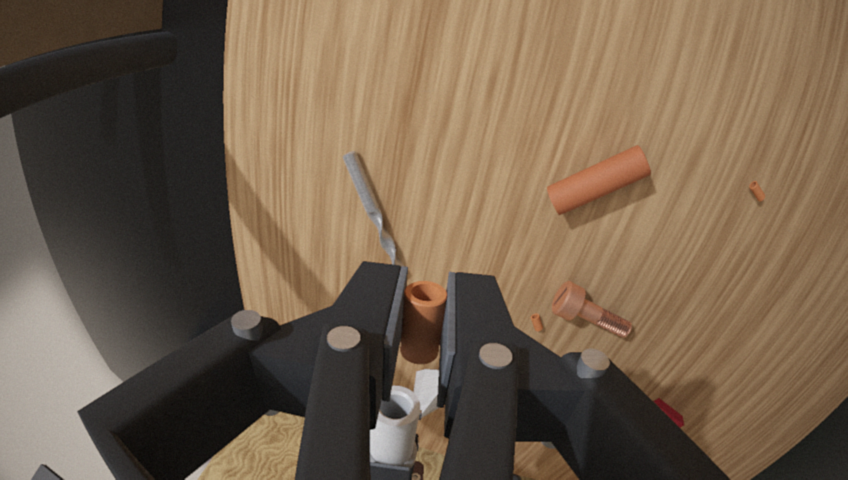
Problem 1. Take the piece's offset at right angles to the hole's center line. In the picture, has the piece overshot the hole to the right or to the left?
It has overshot to the right.
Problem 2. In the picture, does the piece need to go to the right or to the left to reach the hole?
It needs to go to the left.
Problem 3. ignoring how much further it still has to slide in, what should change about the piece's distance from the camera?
make it farther
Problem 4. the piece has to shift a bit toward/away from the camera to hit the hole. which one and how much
away, 4 mm
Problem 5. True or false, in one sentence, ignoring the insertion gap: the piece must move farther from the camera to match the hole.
True, it must move farther from the camera.
